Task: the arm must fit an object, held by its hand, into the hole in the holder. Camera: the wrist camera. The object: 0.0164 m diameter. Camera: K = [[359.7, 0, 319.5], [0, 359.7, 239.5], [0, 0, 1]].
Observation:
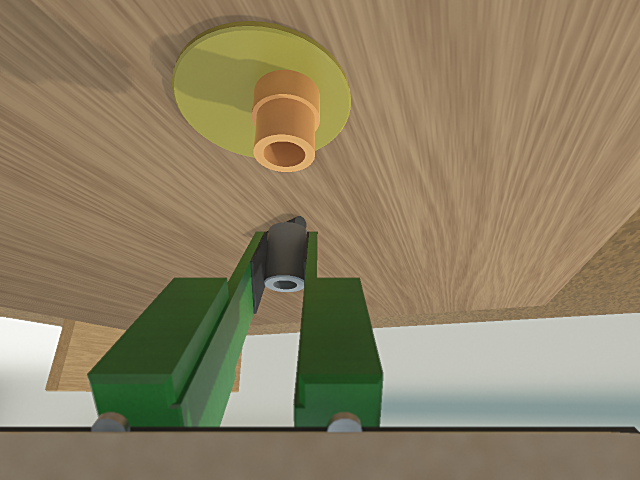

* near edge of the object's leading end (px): (288, 222)
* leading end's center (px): (288, 232)
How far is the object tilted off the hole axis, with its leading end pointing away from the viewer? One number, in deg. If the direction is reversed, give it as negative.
6.0
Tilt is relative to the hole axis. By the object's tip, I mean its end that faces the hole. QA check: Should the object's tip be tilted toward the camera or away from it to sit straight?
The tip should be tilted 6.0° toward the camera.
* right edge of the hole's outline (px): (305, 156)
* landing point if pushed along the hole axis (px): (290, 176)
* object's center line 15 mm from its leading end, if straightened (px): (286, 266)
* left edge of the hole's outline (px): (263, 153)
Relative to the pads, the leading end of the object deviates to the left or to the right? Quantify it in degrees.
0.3 deg right
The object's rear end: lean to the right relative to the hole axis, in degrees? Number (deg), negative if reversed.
-1.0
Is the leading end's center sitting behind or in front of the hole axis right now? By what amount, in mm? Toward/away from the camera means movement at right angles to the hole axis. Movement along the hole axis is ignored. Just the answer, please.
16 mm behind
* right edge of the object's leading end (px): (307, 233)
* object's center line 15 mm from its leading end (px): (286, 265)
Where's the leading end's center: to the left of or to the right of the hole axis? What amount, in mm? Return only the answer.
3 mm right
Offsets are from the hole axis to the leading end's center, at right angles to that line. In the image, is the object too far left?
No
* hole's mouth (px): (284, 154)
